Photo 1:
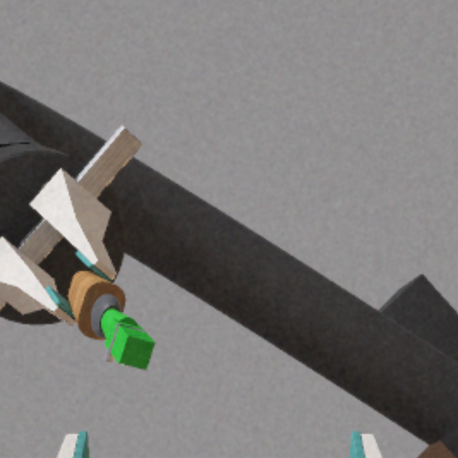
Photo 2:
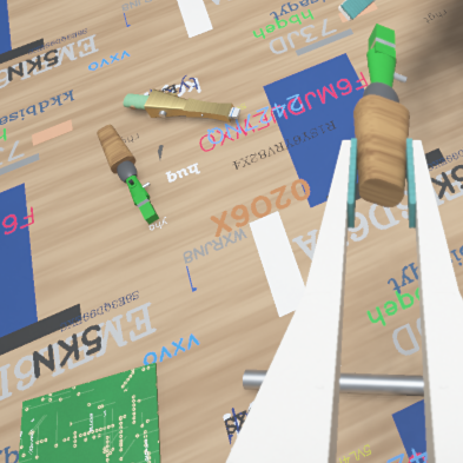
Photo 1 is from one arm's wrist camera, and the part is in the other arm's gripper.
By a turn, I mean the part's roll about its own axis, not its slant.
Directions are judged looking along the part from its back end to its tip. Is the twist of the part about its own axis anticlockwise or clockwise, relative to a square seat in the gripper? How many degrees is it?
Clockwise, 24 deg
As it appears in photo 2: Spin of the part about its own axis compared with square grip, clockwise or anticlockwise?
Clockwise
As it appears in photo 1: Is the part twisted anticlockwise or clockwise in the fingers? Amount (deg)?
Anticlockwise, 24 deg
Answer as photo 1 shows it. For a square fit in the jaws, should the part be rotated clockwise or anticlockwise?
Clockwise
